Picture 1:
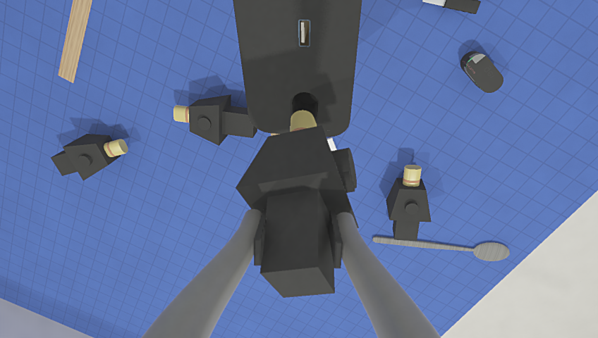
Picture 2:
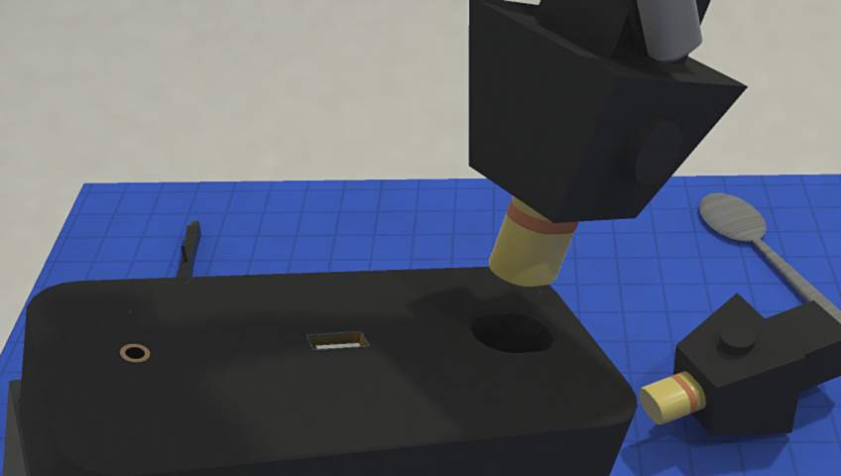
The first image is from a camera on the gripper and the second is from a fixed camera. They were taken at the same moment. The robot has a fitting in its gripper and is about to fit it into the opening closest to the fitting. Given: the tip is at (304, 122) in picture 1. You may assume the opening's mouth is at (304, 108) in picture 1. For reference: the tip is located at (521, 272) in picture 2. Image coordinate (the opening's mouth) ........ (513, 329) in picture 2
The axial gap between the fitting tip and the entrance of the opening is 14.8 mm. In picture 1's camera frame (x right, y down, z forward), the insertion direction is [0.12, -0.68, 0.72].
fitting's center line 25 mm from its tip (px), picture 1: (302, 158)
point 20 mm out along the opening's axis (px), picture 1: (300, 130)
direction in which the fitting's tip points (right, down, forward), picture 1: [0.03, -0.77, 0.63]
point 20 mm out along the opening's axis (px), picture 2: (537, 255)
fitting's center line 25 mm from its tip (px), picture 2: (560, 169)
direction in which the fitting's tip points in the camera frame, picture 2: [-0.30, 0.88, 0.37]
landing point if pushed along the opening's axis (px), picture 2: (504, 327)
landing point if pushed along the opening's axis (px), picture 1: (307, 106)
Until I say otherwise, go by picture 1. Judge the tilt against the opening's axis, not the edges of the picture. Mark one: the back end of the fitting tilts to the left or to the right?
right
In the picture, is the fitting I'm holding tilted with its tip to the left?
Yes
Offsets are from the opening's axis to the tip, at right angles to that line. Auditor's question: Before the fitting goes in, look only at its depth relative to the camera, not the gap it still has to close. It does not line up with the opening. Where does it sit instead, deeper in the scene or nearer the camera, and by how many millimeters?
Nearer the camera, 1.9 mm
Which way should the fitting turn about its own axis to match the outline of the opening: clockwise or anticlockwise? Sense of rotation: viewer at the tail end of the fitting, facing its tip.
clockwise
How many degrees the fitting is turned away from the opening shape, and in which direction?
16° counterclockwise
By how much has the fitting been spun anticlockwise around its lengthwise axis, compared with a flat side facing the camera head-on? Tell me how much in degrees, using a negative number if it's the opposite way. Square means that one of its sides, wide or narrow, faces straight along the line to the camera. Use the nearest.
18
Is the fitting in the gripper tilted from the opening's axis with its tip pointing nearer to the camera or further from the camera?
nearer
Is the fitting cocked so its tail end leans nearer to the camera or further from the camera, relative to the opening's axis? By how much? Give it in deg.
further, 6°
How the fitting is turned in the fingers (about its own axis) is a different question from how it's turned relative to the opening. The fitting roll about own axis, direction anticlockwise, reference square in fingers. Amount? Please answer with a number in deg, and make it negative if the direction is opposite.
19
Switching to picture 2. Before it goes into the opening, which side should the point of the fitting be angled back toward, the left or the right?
It should be angled back toward the right.
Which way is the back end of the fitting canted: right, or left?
It's canted right.
